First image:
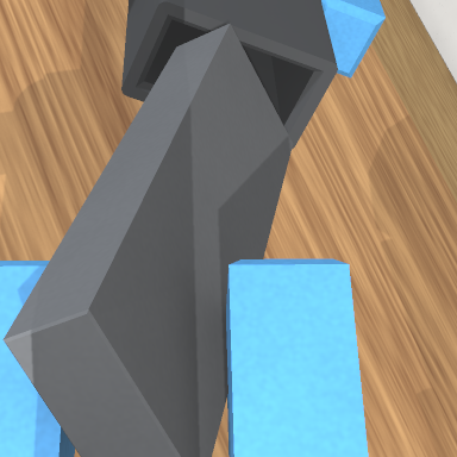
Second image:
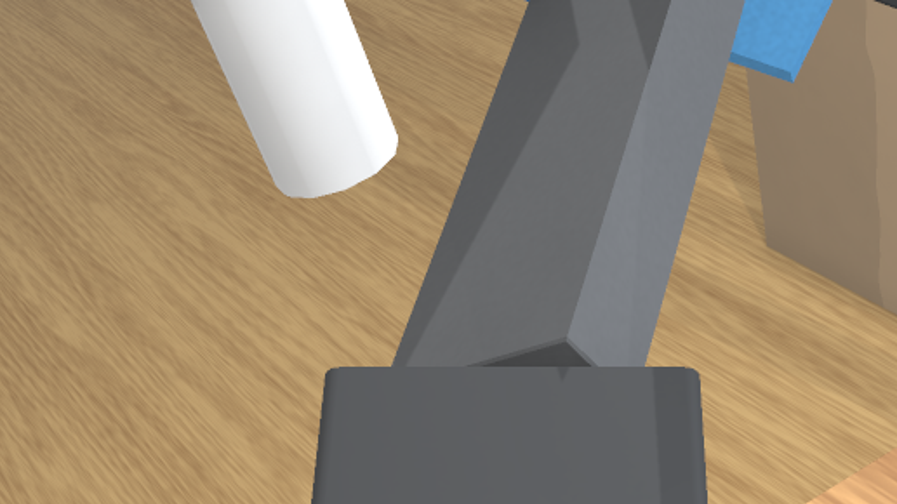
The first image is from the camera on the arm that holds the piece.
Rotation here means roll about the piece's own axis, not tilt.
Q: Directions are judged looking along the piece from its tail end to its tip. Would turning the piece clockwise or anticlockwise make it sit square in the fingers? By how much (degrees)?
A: clockwise, 28.1°
